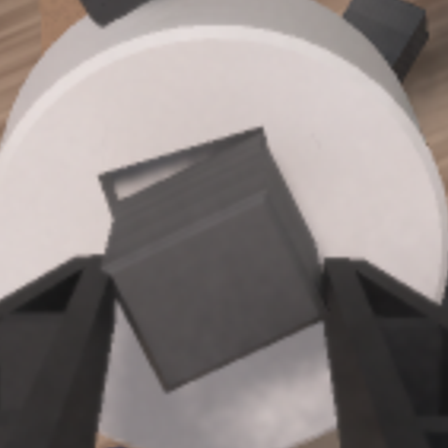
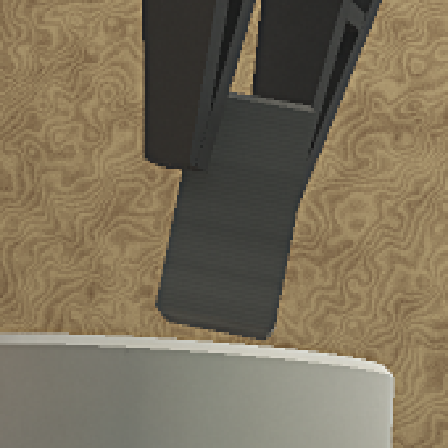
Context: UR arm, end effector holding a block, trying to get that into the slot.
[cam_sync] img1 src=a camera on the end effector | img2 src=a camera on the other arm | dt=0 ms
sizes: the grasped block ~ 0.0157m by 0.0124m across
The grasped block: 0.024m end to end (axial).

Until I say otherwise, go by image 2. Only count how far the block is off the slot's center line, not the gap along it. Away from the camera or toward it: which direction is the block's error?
Toward the camera.
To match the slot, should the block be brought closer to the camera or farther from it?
Farther
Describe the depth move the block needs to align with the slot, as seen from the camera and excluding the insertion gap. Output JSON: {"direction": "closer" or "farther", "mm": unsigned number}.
{"direction": "farther", "mm": 2}
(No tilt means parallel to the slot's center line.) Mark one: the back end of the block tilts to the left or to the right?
right
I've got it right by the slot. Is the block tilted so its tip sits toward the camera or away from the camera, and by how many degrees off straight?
Tip away from the camera, 2°
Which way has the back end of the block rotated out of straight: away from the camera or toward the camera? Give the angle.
Toward the camera, 2°
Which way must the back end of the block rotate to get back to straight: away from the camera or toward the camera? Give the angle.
Away from the camera, 2°
